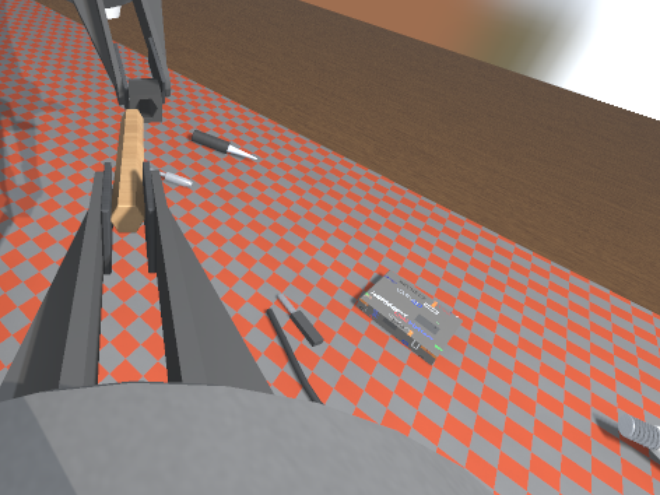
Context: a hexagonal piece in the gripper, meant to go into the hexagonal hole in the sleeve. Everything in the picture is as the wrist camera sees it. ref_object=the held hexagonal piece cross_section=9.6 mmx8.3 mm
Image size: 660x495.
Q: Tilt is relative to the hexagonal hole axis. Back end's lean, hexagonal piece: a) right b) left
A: b

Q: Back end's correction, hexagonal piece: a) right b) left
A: a

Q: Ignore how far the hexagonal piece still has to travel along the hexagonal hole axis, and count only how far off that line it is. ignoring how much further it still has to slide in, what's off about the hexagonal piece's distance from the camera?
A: it's too far

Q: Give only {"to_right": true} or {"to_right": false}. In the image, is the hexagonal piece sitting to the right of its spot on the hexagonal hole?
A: {"to_right": false}
